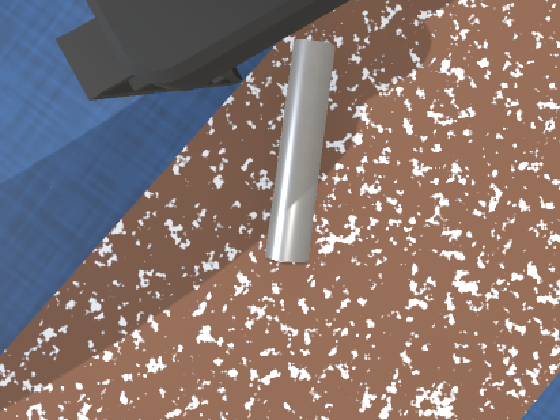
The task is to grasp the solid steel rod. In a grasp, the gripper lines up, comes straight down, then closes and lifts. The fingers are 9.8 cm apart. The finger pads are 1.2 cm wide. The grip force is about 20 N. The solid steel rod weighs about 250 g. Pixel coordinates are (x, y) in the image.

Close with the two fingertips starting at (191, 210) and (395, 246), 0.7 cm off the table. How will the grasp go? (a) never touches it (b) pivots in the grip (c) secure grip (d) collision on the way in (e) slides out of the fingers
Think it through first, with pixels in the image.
Way in: clear.
The fingers overlap it by 1.3 cm from their tips.
Width at the pads: 2.0 cm
Once gripped, the pads press on it head-on.
Weight: about 250 g
Center of mass: (300, 149), 3.7 cm horizontally from the middle of where it's gripped
The pads can hold that.
Answer: c
